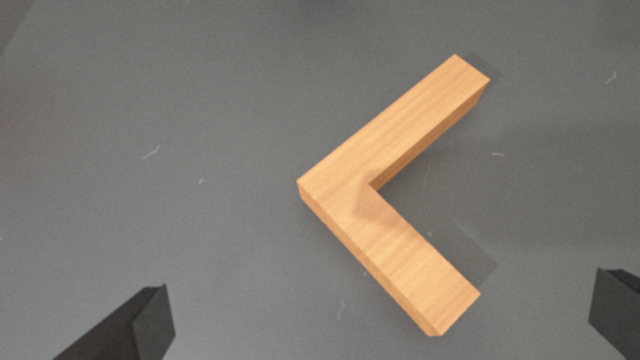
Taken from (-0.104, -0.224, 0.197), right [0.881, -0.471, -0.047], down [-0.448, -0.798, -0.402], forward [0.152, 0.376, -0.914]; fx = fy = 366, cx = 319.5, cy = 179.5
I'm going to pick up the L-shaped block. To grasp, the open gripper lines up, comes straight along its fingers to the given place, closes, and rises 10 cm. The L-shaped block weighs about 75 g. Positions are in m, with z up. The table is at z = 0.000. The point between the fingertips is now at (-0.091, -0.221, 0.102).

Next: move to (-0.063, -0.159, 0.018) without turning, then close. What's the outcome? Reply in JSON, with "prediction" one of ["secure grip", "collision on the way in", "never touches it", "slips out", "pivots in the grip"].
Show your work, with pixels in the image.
Open fingertips: (250, 187) and (444, 178)
Their height above the table: 0.018 m
Way in: clear.
The fingers overlap it by 0.016 m from their tips.
Width at the pads: 0.047 m
Once gripped, the pads press on it about 25° from head-on.
Weight: about 75 g
Center of mass: (395, 179)
The pads can hold that.
Answer: {"prediction": "secure grip"}

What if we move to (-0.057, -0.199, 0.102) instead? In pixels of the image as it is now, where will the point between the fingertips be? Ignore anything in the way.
(442, 171)

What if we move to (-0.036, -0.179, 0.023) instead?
(411, 188)

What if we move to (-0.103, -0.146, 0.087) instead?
(234, 129)

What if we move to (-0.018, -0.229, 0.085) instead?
(588, 214)
